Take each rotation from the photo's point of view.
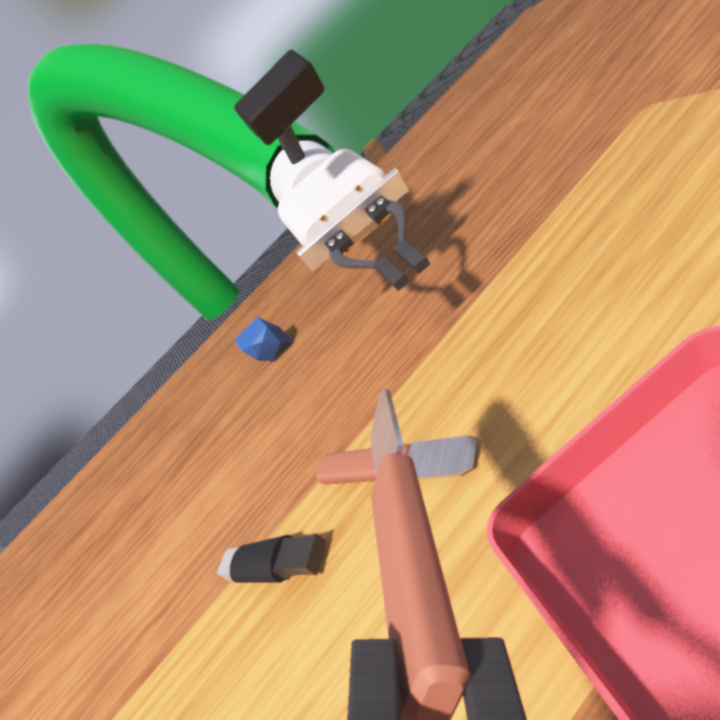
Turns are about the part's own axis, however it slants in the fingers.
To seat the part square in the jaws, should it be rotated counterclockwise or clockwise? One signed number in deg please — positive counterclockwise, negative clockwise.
15.7
